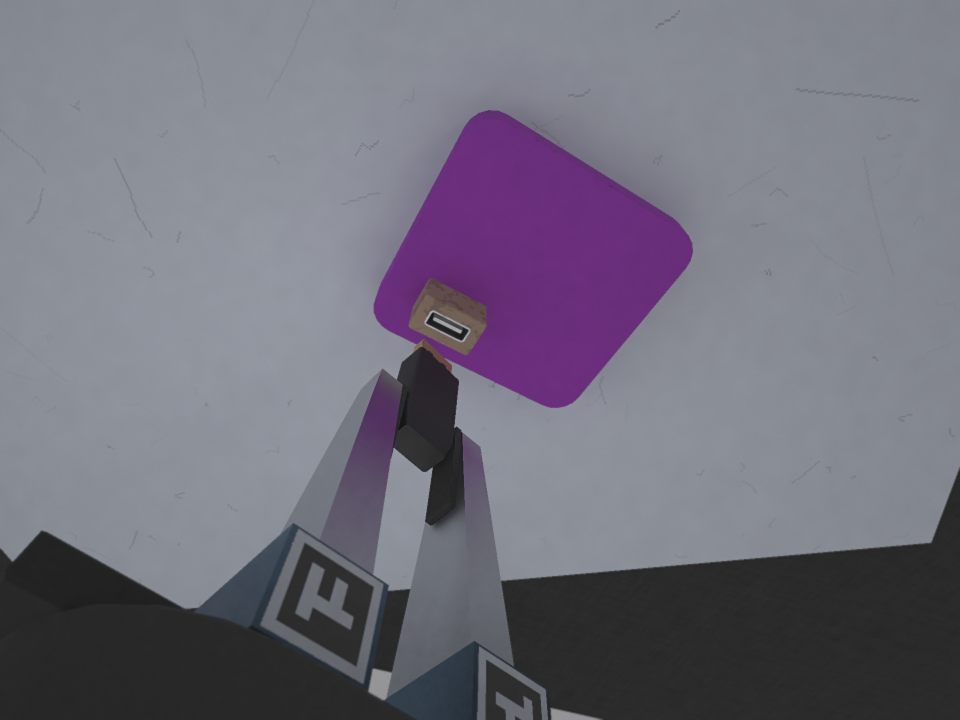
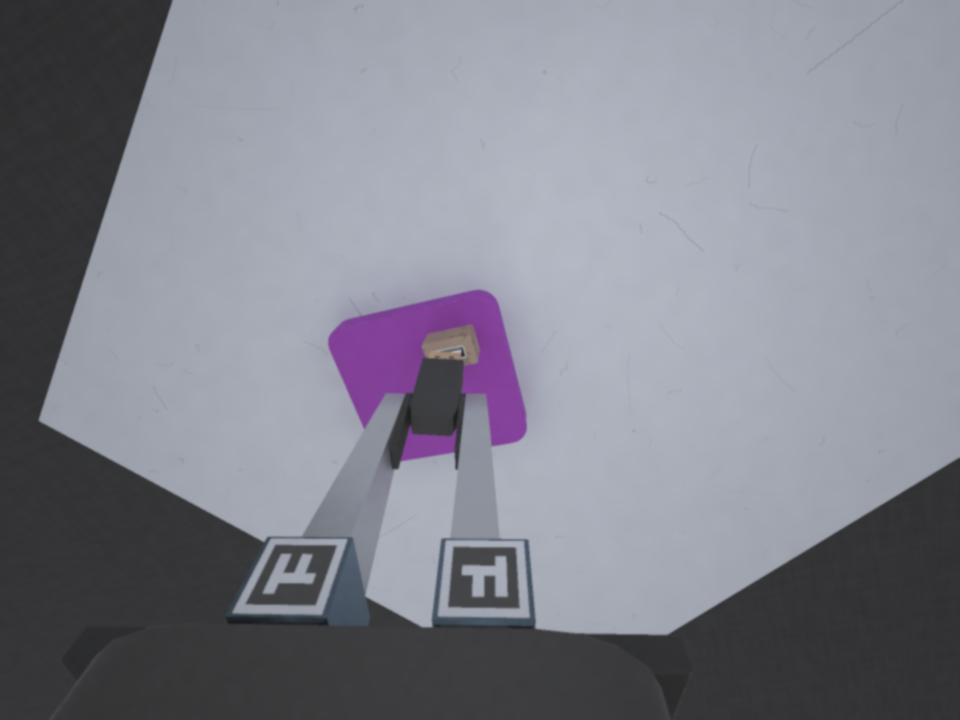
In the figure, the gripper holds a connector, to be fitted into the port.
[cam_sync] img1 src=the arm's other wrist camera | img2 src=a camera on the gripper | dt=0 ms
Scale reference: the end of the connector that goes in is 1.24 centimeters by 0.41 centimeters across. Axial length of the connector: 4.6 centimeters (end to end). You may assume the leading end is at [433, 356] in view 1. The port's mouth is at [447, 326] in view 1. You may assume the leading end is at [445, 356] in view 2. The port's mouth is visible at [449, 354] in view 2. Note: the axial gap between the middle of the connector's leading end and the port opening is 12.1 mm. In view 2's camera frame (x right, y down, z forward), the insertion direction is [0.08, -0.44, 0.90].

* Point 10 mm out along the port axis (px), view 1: [445, 342]
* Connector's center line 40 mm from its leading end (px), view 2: [434, 414]

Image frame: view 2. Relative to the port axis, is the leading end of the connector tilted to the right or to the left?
Left

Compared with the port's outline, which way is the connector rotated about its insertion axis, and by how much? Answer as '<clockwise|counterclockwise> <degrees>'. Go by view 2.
clockwise 18

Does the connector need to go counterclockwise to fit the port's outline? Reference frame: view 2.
Yes
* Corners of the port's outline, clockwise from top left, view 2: [433, 352], [462, 346], [465, 356], [436, 362]
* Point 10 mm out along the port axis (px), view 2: [446, 364]
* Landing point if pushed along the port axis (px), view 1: [436, 335]
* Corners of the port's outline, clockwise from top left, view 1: [432, 311], [469, 330], [462, 341], [425, 323]

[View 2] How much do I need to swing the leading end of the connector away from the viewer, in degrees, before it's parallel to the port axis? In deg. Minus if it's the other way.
1
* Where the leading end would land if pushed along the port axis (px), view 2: [449, 343]
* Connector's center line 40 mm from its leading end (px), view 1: [418, 433]

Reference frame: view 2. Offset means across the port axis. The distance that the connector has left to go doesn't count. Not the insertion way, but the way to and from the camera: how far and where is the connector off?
5 mm too close to the camera

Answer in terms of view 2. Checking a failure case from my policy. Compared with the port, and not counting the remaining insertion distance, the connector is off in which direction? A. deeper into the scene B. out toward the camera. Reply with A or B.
B

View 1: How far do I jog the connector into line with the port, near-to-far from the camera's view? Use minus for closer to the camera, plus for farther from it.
-4 mm
